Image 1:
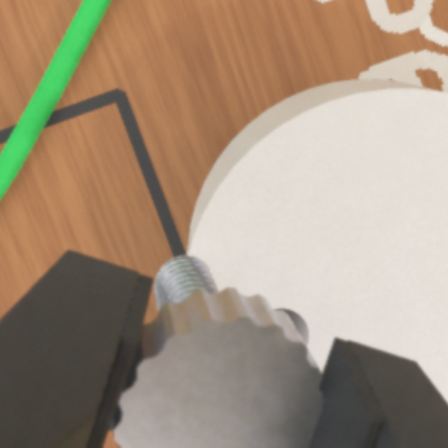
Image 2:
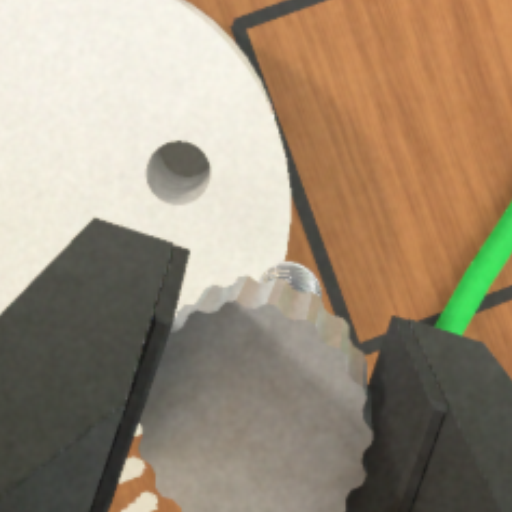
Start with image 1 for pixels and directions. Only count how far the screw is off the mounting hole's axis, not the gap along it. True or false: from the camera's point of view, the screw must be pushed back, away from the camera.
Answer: True
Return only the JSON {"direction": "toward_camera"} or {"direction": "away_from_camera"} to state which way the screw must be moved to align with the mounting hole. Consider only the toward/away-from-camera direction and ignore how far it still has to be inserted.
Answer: {"direction": "away_from_camera"}
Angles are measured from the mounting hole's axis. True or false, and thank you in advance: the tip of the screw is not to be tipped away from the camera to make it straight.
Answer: False
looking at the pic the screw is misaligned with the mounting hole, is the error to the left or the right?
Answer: to the left
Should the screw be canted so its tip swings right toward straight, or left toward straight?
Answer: Right
